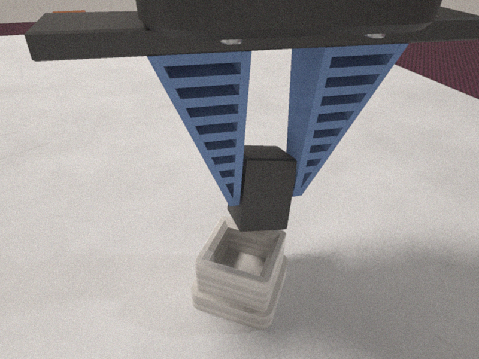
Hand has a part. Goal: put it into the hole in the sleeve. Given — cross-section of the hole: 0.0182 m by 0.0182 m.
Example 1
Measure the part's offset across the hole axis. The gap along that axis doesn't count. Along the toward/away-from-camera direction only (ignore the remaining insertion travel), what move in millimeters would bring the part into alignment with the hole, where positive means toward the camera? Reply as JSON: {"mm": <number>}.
{"mm": 10.4}
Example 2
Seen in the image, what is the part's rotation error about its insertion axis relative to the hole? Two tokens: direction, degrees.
anticlockwise 34
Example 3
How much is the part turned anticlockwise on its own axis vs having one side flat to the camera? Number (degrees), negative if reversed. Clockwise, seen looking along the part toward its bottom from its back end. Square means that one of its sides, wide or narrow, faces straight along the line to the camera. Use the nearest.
21
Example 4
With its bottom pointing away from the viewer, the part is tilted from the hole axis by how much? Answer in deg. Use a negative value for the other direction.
-15
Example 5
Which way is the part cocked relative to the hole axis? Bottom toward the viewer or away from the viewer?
Toward
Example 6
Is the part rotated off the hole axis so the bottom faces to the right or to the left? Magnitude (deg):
Left, 3 degrees
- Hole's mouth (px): (242,245)
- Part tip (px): (255,220)
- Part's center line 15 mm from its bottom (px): (260,182)
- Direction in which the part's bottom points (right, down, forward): [-0.10, 0.94, 0.33]
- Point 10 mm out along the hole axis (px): (243,224)
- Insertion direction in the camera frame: [-0.02, 0.82, 0.57]
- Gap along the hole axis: 3.1 mm
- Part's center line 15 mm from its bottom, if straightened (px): (257,187)
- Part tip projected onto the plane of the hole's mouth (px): (255,226)
